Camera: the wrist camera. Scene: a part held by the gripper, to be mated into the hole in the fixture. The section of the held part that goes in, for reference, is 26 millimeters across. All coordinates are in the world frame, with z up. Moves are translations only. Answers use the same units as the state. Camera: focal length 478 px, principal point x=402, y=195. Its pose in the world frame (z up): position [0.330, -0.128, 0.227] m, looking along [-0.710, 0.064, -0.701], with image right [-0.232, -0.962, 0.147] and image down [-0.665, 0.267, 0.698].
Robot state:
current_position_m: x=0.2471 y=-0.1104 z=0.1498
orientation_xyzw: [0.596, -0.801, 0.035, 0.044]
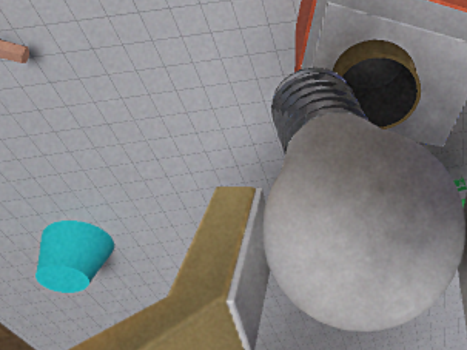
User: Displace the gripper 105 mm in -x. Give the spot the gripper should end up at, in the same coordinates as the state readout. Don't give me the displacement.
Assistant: x=0.1421 y=-0.1104 z=0.1498
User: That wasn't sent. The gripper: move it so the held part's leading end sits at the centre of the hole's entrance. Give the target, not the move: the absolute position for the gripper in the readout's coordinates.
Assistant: x=0.2360 y=-0.1296 z=0.1383
